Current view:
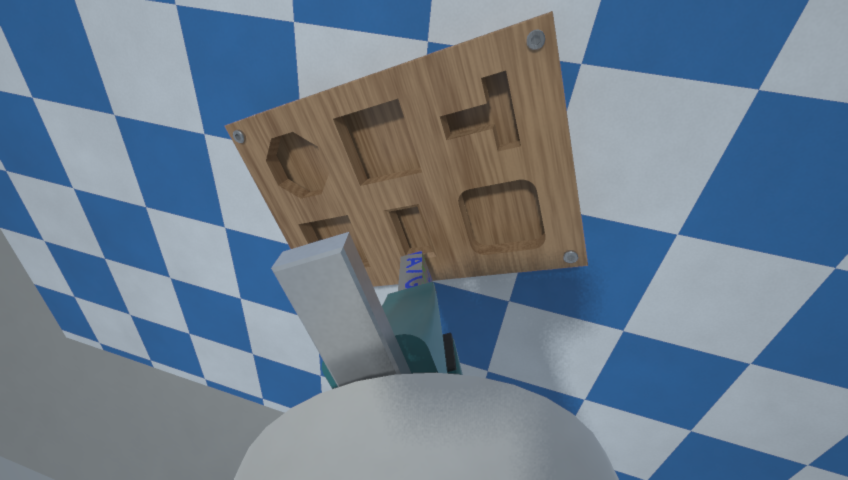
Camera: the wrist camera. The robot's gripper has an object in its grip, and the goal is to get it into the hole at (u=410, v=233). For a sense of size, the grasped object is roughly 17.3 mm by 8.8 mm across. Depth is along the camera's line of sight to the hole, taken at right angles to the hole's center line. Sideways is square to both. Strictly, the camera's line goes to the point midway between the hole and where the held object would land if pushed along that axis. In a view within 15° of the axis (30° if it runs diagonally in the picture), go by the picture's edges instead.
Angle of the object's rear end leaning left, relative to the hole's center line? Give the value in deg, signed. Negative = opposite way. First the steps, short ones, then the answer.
Tip at x=417, y=270
10 mm back along its center line: x=417, y=283
If it were straight, that would be at x=410, y=285
The difference has a component of 5.5 px right
At about 2.59 px/mm, that's 5.5 / 2.59 = 2.1 mm
Its rear end leans asin(2.1 / 10) = 12° that way, so its tip points left
=> -12

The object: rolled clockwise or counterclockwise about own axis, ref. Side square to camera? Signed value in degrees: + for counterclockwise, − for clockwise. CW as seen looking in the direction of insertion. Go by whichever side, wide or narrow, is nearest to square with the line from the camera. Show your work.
Across its tip, its midline runs from x=409, y=273 to x=426, y=268
Square to the camera, that would run from x=409, y=270 to x=426, y=270
So it's rolled about 18° counterclockwise
=> 18

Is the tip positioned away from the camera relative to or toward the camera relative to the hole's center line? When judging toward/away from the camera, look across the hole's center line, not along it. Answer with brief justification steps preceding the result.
Tip at x=417, y=270, hole at x=410, y=233
Gap along the axis ≈ 7.0 mm
Pushed straight in, it lands at x=422, y=261
Its miss has a component of 18.2 px away from the camera
Scale that way ≈ 1.93 px/mm
Offset = 18.2 / 1.93 = 9.4 mm
=> away

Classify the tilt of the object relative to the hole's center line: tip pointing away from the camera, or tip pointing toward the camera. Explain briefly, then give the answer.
Tip at x=417, y=270
10 mm back along its center line: x=417, y=283
If it were straight, that would be at x=410, y=285
The difference has a component of 4.2 px toward the camera
At about 1.95 px/mm, that's 4.2 / 1.95 = 2.2 mm
Its rear end leans asin(2.2 / 10) = 13° that way, so its tip points away from the camera
=> away

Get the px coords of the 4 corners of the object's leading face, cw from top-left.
x=403, y=257, x=420, y=252, x=431, y=283, x=415, y=288

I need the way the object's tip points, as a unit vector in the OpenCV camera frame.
[-0.02, -0.43, 0.90]
